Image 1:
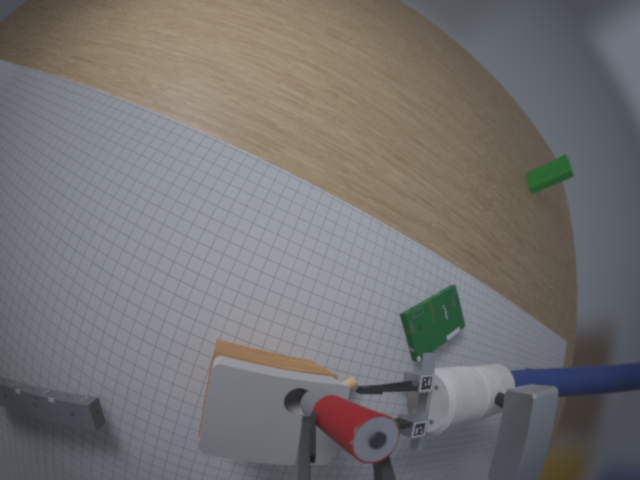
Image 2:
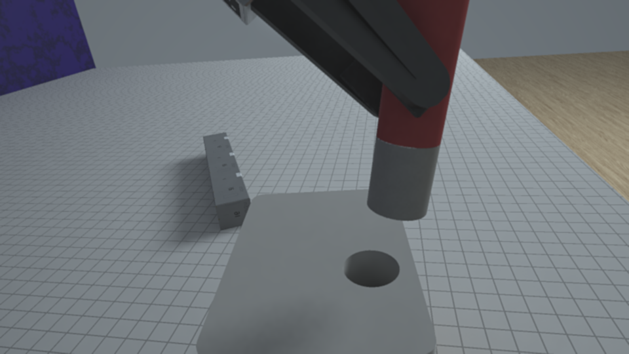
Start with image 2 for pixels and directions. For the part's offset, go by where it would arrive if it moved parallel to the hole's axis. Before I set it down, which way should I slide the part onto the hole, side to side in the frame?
Left

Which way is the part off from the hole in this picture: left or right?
right

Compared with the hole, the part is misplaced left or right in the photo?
Right

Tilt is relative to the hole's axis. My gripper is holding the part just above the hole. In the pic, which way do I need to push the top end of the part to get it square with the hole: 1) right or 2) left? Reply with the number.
2

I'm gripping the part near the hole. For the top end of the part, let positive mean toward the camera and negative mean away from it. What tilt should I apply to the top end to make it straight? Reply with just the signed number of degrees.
6

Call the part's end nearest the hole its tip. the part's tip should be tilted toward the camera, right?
no
